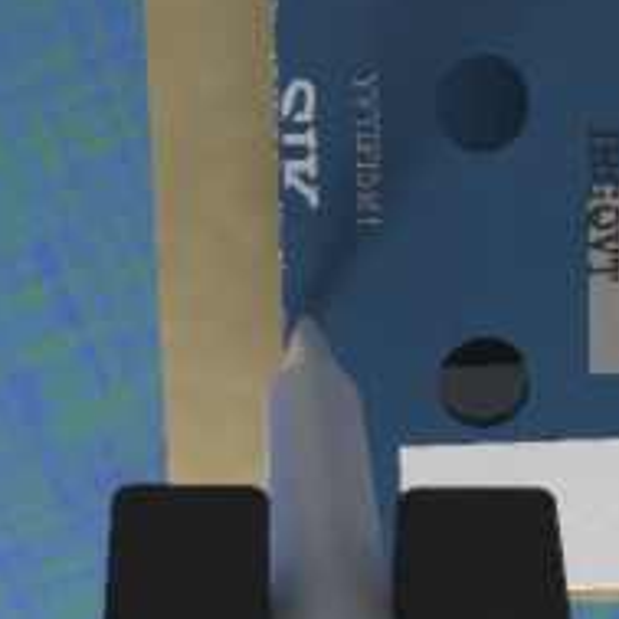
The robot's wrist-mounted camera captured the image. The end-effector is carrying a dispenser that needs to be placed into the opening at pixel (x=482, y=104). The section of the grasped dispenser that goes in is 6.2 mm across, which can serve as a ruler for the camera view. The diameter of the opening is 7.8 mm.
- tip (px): [305, 322]
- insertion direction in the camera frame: [0.02, -0.36, 0.93]
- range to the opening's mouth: 21.8 cm
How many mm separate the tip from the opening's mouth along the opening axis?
Can't tell exactly when looking along the axis: roughly 0 to 16 mm. A look from the side would help.
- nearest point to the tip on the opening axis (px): [482, 104]
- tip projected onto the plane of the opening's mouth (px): [305, 322]
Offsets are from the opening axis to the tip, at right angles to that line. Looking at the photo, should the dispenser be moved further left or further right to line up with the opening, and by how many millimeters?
Further right, 14 mm
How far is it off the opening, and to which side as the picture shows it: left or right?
14 mm to the left
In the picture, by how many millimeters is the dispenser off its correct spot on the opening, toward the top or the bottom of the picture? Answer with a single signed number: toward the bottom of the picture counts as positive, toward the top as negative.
+18 mm
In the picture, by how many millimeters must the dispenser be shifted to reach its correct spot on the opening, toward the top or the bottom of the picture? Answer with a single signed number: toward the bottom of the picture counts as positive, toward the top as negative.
-18 mm
